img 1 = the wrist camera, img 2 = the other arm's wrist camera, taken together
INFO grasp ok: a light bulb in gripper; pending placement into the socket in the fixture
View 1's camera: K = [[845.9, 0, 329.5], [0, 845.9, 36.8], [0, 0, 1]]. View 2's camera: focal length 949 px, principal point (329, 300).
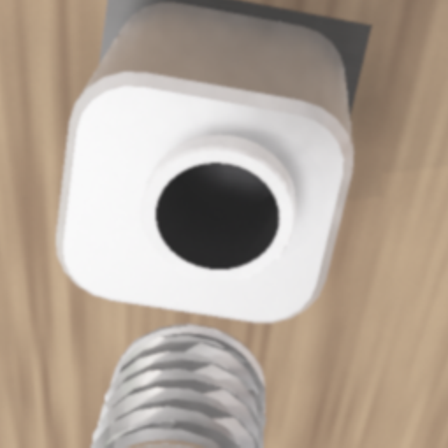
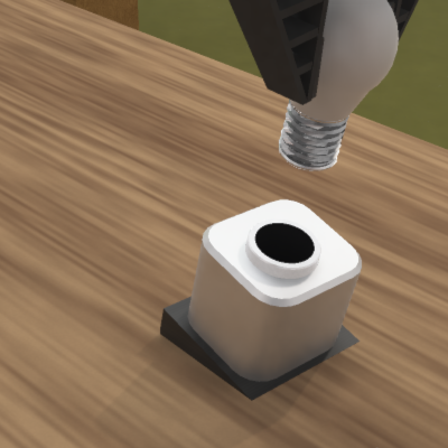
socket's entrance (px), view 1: (217, 217)
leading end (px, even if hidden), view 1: (190, 382)
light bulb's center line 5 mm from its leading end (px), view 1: (184, 417)
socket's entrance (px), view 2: (284, 242)
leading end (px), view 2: (306, 154)
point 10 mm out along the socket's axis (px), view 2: (291, 217)
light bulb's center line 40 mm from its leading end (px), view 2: (341, 24)
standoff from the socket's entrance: 32.8 mm
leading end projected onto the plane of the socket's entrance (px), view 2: (283, 242)
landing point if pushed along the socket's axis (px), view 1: (219, 220)

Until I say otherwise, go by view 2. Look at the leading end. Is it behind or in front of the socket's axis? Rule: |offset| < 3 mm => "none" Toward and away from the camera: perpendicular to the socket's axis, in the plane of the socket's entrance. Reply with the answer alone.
none

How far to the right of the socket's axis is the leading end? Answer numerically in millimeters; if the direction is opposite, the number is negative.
-0.5
